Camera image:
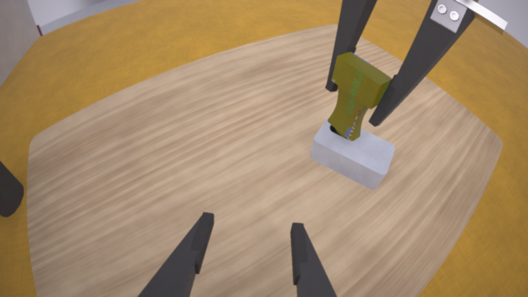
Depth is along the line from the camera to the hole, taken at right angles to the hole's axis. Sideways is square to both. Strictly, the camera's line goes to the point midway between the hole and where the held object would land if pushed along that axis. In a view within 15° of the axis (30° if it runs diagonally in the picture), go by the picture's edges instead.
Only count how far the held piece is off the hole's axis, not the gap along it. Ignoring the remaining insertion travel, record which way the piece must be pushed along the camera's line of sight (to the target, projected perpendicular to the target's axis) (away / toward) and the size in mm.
Away, 3 mm
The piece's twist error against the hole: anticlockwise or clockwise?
The twist error is clockwise.
